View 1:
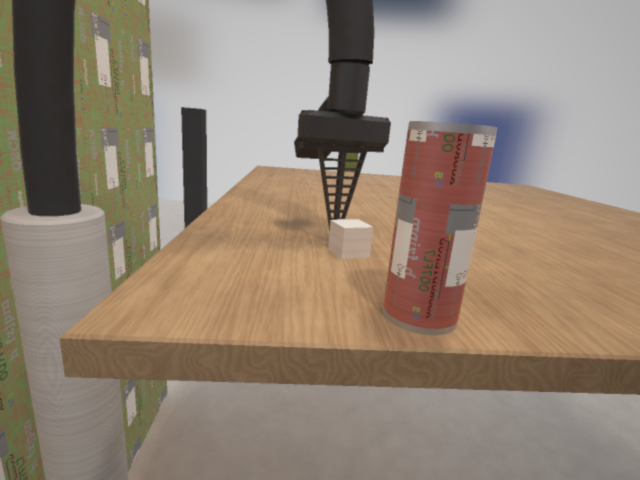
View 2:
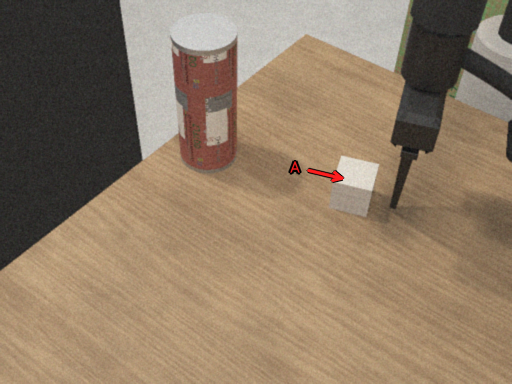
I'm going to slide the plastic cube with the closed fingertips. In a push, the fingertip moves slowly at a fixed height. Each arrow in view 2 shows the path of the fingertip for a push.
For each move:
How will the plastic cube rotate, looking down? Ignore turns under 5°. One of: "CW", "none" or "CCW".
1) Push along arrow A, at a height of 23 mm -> none
